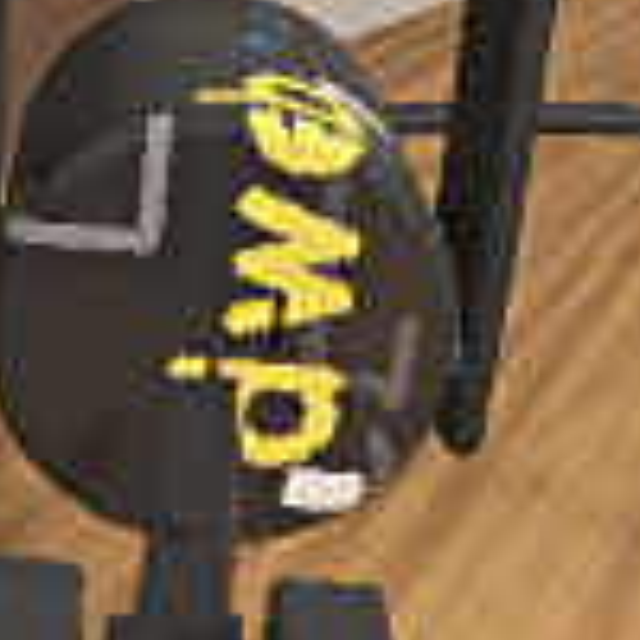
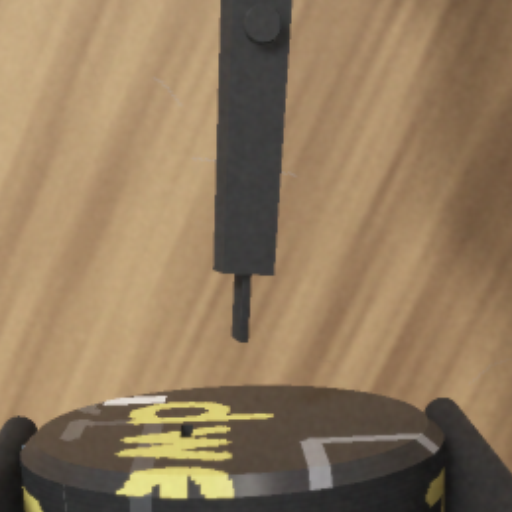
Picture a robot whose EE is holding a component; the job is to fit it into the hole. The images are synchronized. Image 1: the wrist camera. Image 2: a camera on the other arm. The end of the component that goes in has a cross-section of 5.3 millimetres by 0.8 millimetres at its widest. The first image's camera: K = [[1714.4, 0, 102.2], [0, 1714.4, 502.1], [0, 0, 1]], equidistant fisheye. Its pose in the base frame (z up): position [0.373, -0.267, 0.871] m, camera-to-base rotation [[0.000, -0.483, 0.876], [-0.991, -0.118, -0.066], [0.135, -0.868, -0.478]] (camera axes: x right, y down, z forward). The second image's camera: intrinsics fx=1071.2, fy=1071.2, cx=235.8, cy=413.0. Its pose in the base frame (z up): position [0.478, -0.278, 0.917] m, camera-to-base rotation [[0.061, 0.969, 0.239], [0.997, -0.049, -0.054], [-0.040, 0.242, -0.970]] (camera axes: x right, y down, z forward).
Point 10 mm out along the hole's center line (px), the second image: [181, 326]
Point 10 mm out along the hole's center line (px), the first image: [286, 374]
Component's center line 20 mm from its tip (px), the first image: [198, 510]
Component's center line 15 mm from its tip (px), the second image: [247, 177]
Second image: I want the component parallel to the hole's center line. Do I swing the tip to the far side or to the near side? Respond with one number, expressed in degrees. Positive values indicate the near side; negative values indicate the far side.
-2
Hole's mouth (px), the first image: [277, 321]
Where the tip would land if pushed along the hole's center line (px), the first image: [211, 331]
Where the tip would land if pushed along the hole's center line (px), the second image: [243, 425]
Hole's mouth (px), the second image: [186, 430]
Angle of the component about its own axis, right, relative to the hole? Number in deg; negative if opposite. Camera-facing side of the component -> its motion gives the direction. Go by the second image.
8
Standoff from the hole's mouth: 8.3 mm
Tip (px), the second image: [239, 339]
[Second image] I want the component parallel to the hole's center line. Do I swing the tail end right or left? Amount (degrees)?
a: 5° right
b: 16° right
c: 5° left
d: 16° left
c
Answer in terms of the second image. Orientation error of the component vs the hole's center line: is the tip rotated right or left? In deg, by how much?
5° left
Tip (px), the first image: [214, 374]
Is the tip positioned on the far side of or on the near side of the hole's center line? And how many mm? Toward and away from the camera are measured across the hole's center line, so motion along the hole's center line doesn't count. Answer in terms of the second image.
1.3 mm to the far side
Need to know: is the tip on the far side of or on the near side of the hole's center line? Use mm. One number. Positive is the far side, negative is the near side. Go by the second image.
1.3
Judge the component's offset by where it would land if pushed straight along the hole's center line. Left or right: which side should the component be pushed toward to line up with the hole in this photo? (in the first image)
right
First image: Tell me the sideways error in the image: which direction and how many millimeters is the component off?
Left, 5.6 mm
